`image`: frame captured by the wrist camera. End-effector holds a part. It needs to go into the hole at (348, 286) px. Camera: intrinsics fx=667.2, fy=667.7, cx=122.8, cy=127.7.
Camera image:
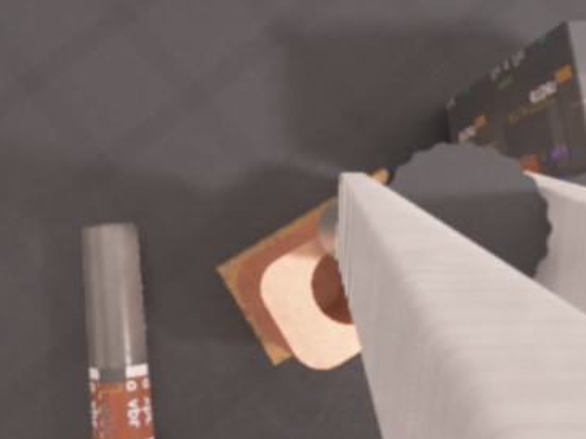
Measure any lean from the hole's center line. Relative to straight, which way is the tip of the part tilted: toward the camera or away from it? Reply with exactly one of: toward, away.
away
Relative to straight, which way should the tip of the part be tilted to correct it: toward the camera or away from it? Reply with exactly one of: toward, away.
toward
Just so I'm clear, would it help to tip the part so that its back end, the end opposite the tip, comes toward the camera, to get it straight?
No
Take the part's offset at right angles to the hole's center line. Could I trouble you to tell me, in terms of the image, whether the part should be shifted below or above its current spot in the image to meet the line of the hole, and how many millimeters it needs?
Below, 18.6 mm
